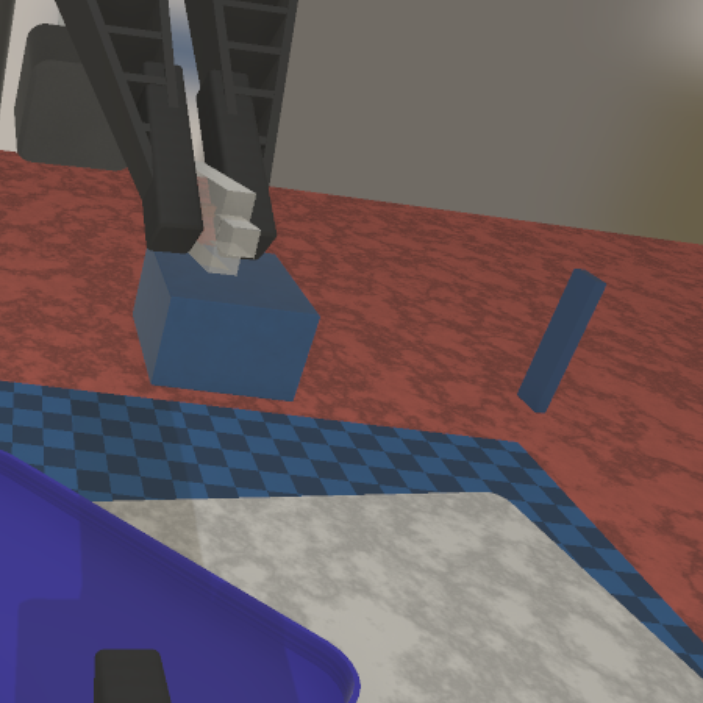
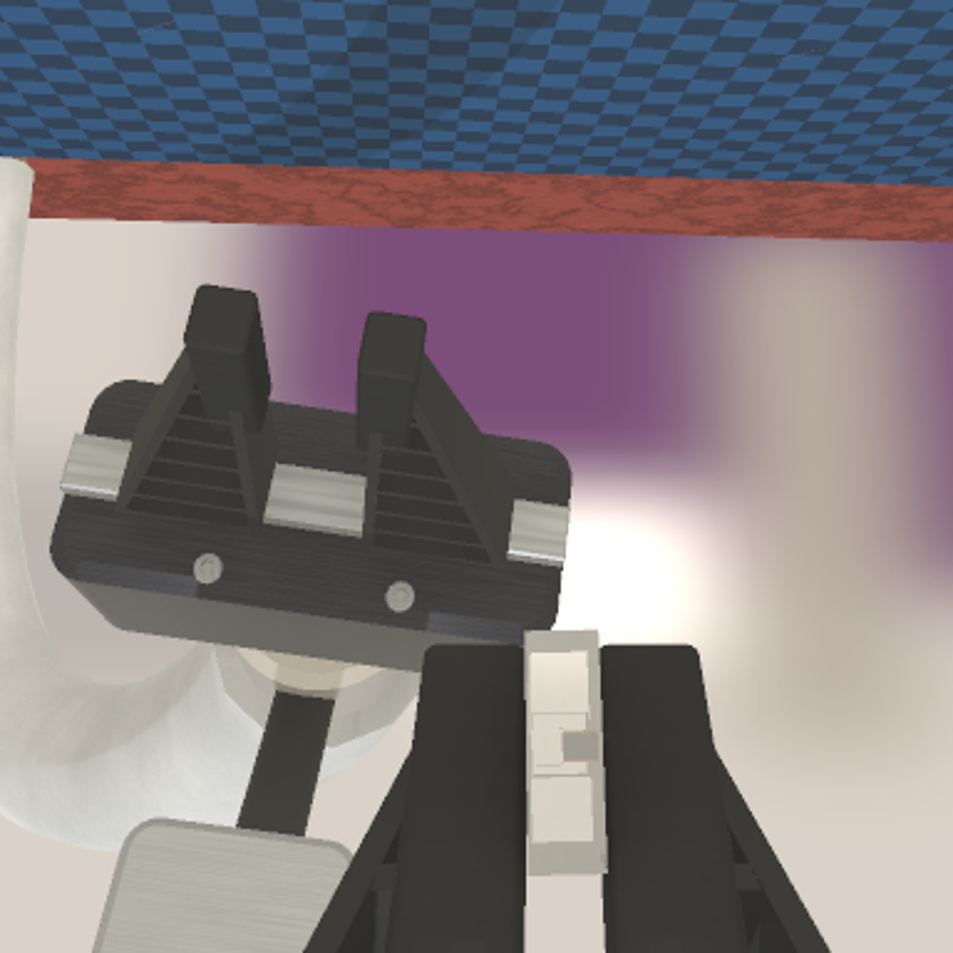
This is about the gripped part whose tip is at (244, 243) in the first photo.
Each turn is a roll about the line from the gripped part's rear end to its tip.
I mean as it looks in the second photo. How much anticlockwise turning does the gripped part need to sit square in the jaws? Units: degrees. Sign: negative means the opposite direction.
-1
